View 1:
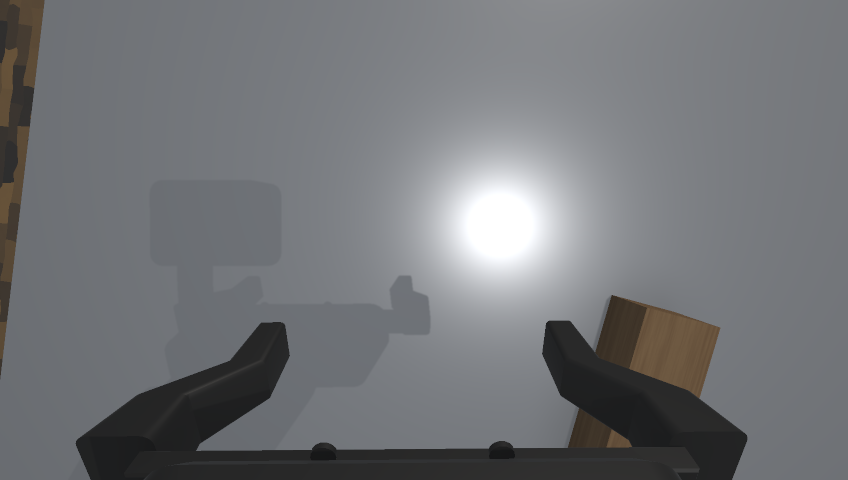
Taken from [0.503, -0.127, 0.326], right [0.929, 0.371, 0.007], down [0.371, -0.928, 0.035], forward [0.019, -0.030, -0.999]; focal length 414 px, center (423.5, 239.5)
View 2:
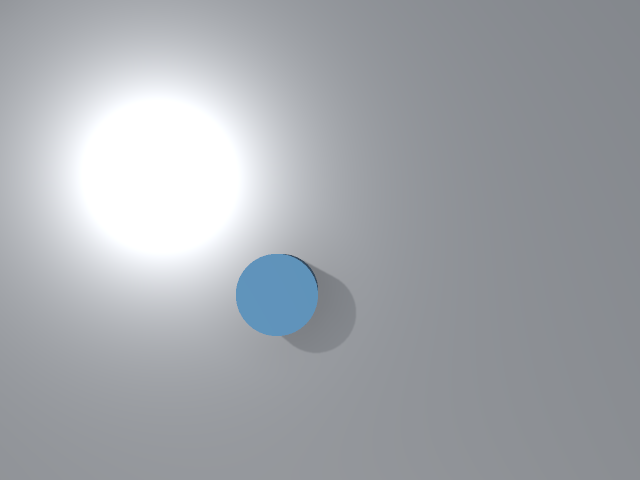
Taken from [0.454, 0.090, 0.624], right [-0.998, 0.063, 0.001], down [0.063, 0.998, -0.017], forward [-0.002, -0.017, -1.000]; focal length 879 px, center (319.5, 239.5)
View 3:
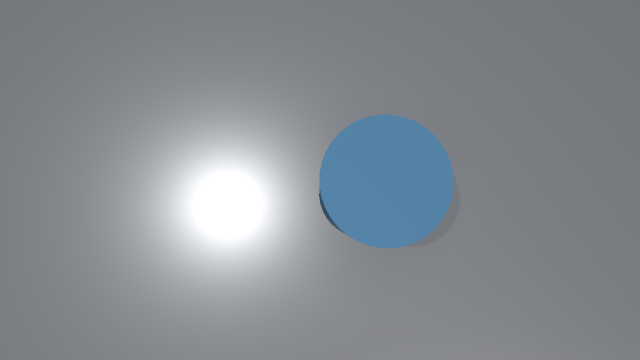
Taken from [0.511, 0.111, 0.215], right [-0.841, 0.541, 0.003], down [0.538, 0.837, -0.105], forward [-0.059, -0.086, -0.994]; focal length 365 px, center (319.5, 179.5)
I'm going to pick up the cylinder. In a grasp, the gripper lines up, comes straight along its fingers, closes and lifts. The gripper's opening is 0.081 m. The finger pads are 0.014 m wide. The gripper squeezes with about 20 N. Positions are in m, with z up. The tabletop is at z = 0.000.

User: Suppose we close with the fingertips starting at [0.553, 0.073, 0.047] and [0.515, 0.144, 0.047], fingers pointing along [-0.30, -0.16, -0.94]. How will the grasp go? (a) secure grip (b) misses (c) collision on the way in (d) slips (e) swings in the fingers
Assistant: b
